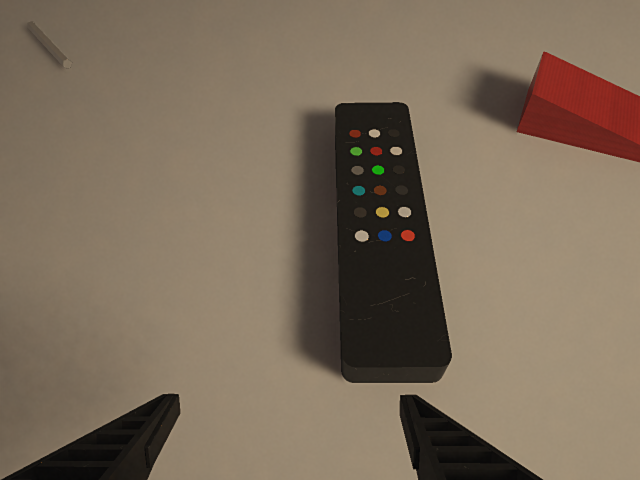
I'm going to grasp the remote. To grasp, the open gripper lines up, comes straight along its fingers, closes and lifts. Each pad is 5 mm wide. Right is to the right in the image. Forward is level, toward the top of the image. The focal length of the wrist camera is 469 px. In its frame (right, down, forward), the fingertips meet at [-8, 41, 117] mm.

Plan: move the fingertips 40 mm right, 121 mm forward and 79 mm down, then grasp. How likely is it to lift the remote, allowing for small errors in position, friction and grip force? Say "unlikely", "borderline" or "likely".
likely

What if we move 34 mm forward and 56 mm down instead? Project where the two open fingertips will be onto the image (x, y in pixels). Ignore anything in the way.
[232, 361] and [373, 361]

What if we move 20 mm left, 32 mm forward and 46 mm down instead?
[173, 356] and [321, 356]

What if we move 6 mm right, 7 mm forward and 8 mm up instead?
[200, 365] and [424, 365]

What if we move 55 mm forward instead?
[211, 231] and [383, 231]

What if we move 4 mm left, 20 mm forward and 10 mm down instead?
[189, 346] and [376, 346]

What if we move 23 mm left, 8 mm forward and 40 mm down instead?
[146, 418] and [312, 419]

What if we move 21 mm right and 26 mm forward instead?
[268, 309] and [462, 309]
